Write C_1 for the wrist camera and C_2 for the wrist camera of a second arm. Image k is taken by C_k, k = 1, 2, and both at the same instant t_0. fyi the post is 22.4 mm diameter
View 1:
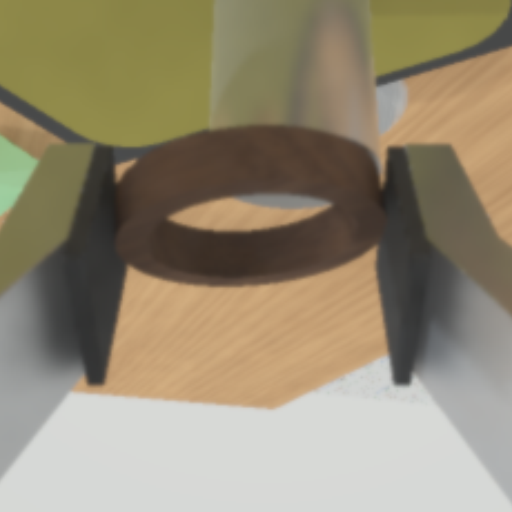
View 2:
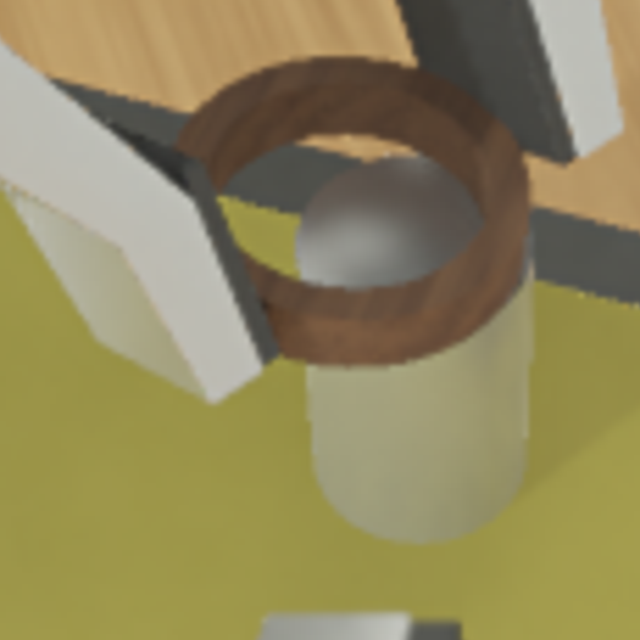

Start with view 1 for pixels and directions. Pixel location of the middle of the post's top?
[294, 173]

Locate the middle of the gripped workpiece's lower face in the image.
[248, 189]

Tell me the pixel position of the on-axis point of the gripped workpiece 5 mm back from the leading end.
[251, 227]

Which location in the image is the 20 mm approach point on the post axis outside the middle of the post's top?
[297, 326]

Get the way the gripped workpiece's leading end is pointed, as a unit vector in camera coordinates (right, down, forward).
[-0.09, -0.87, 0.49]

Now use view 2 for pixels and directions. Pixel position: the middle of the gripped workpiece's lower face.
[348, 234]

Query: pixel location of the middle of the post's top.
[415, 243]

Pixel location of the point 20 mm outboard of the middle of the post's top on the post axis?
[411, 93]

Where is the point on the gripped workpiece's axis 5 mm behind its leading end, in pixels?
[350, 196]

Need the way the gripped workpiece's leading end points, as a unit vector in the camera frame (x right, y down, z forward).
[-0.12, 0.58, 0.80]

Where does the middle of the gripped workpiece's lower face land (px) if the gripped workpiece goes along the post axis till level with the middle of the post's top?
[350, 260]

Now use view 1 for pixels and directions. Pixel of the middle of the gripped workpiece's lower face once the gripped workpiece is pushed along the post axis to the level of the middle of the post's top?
[248, 164]

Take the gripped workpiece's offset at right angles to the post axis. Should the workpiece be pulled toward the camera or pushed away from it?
pushed

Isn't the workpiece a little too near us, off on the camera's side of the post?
Yes

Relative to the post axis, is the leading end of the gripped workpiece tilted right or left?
Left

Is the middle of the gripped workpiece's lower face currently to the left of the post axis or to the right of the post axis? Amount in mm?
6 mm left

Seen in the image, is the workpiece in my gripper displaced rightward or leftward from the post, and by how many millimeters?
Leftward, 6 mm
